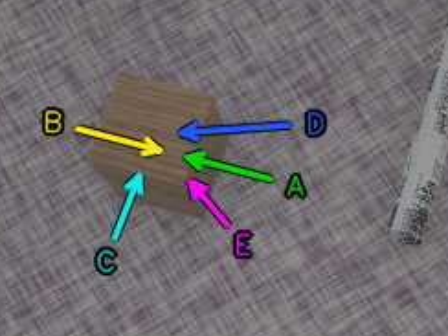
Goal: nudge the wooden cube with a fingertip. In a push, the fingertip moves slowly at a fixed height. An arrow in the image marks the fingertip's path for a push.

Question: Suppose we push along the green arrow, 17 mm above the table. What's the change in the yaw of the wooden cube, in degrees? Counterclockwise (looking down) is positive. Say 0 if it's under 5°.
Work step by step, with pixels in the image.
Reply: The push goes from (270, 179) to (187, 157).
In the image, it goes mostly left.
The center of mass is at (163, 149).
The push's line passes through the center of mass.
Pushing left, through the center of mass, slides it with almost no turn.
Answer: 0
